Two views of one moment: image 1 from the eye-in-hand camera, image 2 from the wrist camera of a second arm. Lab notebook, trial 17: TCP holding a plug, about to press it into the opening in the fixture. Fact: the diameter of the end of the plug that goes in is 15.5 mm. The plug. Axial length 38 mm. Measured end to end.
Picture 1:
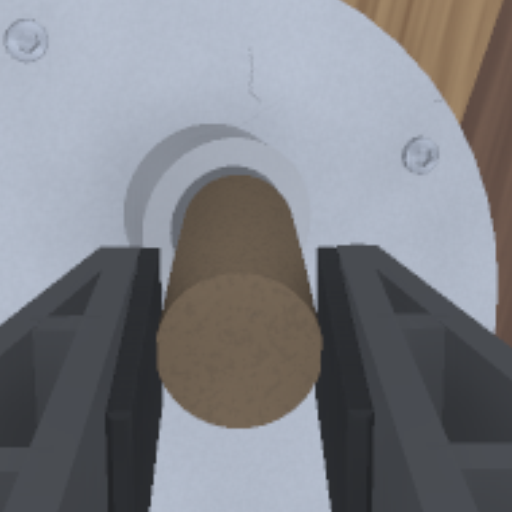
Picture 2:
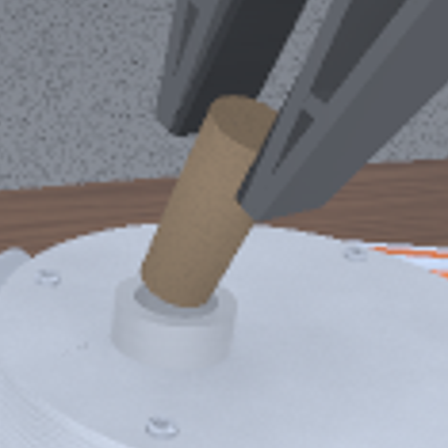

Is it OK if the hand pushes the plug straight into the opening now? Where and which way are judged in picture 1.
No. Swing the plug's back end 20.6° right, pivoting on its tip. Shift the plug 0.8 mm toward the bottom of the picture. Then push it straight in.
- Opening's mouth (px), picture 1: (228, 225)
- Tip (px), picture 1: (238, 227)
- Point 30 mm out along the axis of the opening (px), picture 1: (324, 303)
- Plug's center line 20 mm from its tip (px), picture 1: (238, 285)
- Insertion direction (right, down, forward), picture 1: [-0.36, -0.20, 0.91]
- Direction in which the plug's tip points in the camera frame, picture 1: [-0.01, -0.23, 0.97]
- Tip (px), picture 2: (175, 281)
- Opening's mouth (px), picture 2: (176, 298)
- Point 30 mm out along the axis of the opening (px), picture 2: (195, 149)
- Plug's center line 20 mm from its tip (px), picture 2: (216, 201)
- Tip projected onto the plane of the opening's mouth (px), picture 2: (173, 300)
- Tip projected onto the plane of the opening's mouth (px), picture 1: (227, 219)
